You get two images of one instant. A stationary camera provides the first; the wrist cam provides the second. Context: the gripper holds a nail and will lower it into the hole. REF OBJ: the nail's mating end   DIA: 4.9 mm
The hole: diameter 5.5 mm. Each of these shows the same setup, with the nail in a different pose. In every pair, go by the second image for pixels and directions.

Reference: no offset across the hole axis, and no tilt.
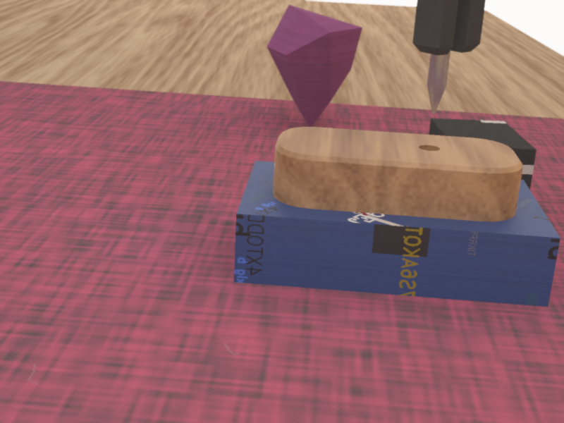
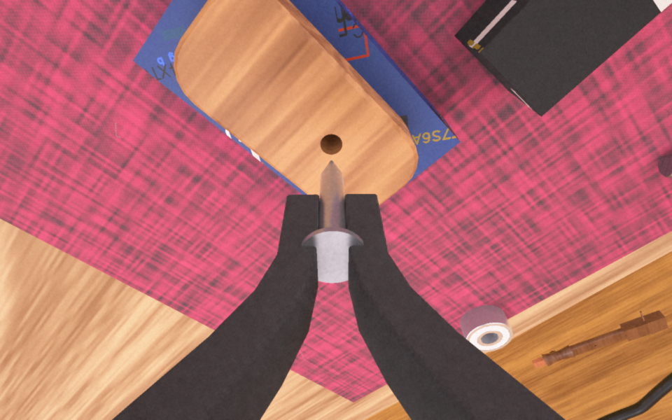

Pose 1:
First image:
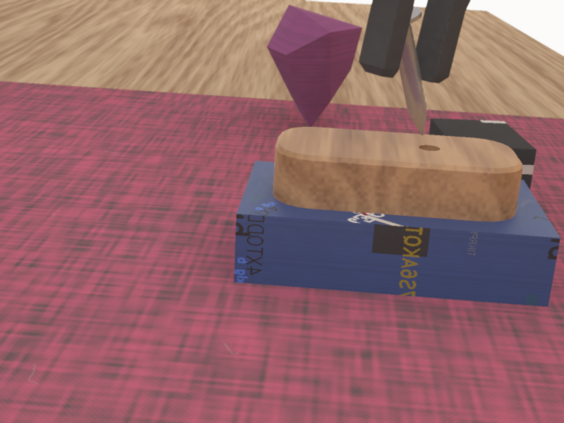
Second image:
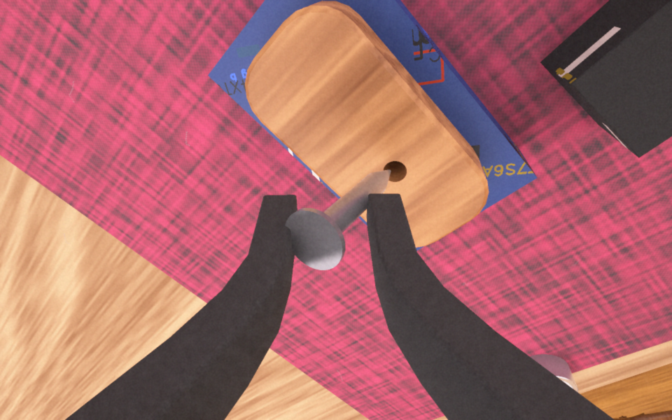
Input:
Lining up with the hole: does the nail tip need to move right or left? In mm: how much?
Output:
Right, 1.3 mm
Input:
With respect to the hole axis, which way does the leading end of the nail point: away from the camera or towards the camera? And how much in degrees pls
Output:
Away, 4°
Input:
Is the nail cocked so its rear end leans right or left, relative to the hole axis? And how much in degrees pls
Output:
Left, 20°
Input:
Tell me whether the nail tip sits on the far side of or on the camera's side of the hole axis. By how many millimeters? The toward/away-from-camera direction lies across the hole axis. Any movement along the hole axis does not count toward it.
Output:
Camera's side, 1.8 mm
